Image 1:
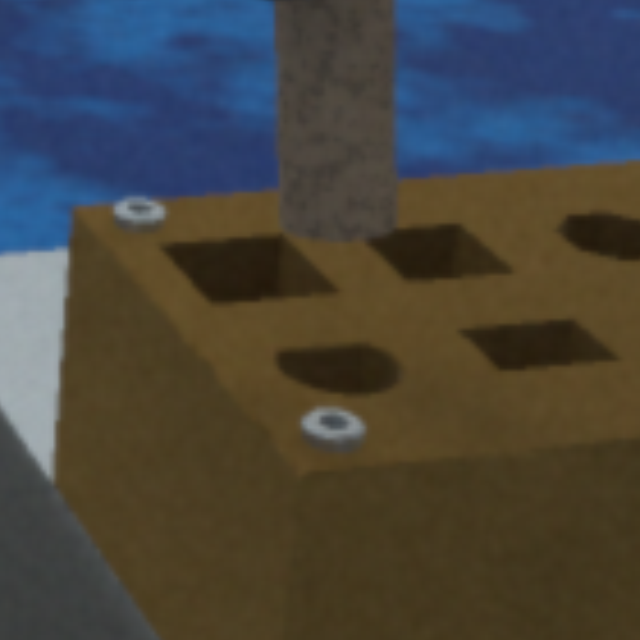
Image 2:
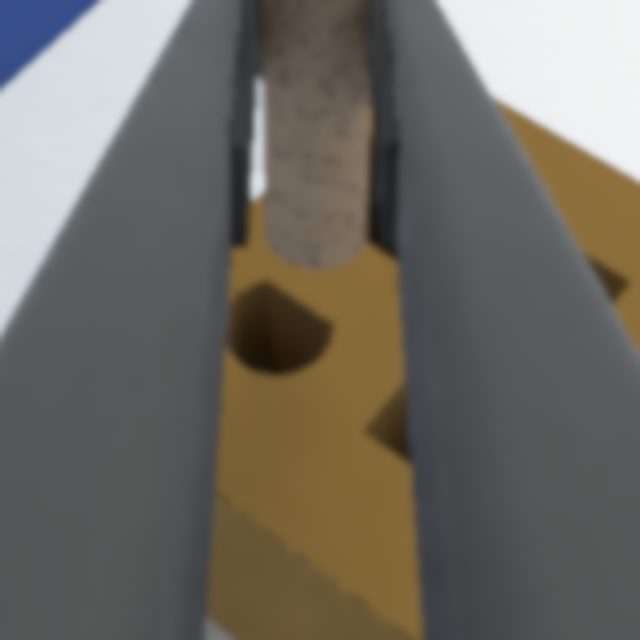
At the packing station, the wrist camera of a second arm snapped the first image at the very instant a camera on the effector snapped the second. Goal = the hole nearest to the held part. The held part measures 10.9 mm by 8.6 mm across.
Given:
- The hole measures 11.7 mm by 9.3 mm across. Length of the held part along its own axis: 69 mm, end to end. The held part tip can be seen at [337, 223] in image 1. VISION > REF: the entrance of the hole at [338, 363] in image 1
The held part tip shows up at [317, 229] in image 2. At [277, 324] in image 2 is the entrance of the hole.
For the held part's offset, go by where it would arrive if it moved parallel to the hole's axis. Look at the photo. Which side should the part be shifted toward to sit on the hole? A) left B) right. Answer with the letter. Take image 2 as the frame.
A

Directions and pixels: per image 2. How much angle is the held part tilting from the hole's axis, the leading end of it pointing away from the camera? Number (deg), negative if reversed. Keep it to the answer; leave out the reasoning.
-8

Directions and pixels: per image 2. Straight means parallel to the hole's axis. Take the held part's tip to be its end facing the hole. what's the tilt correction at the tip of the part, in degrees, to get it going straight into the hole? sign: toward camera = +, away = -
-8°

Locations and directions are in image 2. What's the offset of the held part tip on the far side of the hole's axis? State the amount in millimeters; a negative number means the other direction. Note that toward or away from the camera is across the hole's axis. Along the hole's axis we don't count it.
3.3

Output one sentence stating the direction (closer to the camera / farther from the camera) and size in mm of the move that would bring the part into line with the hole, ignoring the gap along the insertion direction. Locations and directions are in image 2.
Move it 3.3 mm closer to the camera.

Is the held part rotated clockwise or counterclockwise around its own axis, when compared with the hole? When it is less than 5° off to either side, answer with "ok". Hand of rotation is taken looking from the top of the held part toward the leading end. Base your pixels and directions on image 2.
Clockwise

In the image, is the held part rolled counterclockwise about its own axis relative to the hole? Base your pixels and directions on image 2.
No

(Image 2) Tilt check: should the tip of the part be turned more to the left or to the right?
right

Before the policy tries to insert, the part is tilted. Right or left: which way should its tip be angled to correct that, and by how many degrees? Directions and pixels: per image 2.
Right, 3 degrees
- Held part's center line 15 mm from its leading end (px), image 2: [317, 122]
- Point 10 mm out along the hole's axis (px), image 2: [272, 271]
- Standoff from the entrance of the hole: 11.9 mm
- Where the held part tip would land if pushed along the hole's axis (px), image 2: [322, 293]
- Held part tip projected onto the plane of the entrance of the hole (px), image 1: [324, 334]

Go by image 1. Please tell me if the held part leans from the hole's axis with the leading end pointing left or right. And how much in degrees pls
7° right

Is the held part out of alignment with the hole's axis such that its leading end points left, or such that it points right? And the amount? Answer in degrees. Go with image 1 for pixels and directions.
7° right
